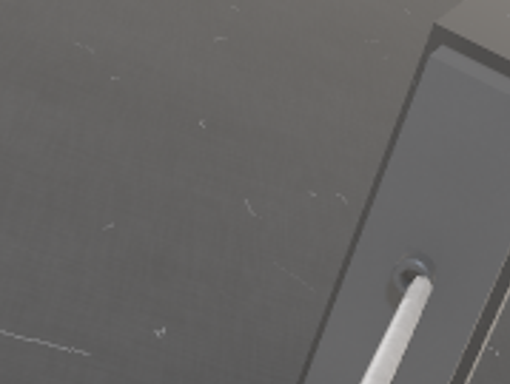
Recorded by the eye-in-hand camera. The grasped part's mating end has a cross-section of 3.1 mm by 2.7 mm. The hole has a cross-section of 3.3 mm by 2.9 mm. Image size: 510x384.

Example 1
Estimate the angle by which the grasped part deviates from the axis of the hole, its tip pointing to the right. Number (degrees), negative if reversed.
-4
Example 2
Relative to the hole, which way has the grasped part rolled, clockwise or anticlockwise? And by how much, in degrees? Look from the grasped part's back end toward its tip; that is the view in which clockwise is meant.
Hard to tell from this view: probably between 1° anticlockwise and 32° anticlockwise. A closer look or another angle would help.
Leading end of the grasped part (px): [421, 285]
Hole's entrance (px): [410, 279]
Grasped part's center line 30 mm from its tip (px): [383, 366]
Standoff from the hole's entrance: 0.2 mm
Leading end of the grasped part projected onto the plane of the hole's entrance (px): [421, 285]
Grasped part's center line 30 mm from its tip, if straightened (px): [367, 365]
